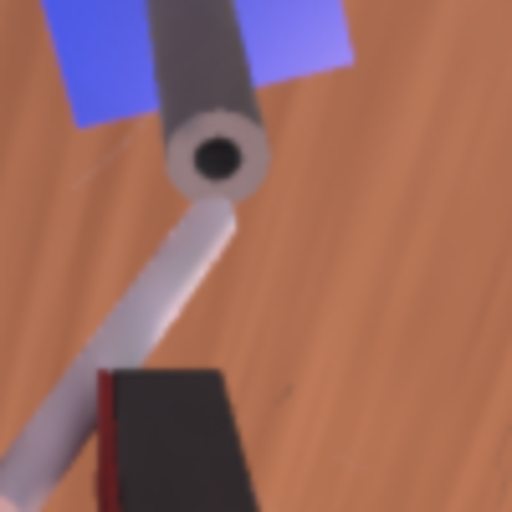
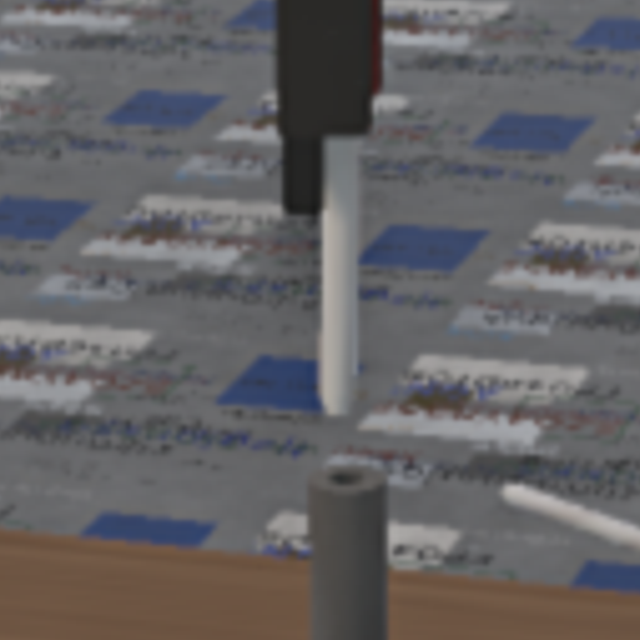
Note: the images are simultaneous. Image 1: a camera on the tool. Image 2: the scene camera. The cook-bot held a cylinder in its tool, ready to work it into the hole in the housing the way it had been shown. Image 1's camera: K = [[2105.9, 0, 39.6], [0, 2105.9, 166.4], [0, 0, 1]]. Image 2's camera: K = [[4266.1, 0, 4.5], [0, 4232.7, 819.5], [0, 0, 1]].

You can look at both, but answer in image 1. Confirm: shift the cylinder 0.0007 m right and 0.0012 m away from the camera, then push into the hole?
Not yet. That move goes the wrong way. Swing the cylinder's tail end 21° right and 4° away from the camera, pivoting on its tip. Shift the cylinder 0.0007 m right and 0.0012 m toward the camera. Then slide it straight in.

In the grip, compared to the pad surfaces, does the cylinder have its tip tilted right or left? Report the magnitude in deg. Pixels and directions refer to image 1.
right, 22°
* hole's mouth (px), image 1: (217, 159)
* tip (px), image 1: (220, 208)
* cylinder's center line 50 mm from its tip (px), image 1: (32, 467)
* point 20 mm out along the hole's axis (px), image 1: (234, 248)
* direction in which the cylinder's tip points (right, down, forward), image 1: [0.37, -0.39, 0.84]
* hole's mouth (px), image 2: (347, 478)
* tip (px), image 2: (337, 415)
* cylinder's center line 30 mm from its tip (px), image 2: (342, 193)
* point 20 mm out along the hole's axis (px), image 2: (346, 339)
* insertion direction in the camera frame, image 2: [0.04, 0.90, 0.42]
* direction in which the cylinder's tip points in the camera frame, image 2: [-0.02, 1.00, 0.07]
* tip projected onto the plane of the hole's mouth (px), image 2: (338, 476)
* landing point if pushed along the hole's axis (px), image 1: (213, 170)

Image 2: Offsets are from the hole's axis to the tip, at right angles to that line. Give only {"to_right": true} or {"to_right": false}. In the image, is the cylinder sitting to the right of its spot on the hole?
{"to_right": false}

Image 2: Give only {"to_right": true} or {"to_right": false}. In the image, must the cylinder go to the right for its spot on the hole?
{"to_right": true}
